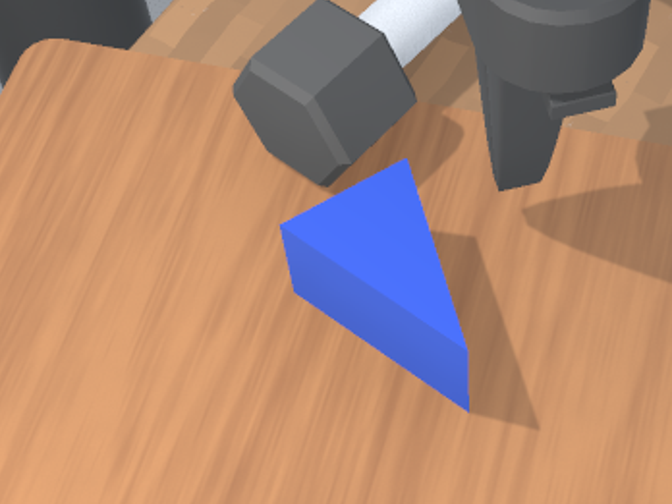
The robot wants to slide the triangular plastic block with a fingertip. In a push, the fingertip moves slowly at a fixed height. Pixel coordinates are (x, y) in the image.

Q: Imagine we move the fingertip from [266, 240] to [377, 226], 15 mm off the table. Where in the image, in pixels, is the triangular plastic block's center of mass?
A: [386, 276]

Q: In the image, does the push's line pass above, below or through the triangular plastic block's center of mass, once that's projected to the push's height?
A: Above it

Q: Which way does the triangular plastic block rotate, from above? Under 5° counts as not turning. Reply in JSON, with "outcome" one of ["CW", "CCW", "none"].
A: {"outcome": "CW"}
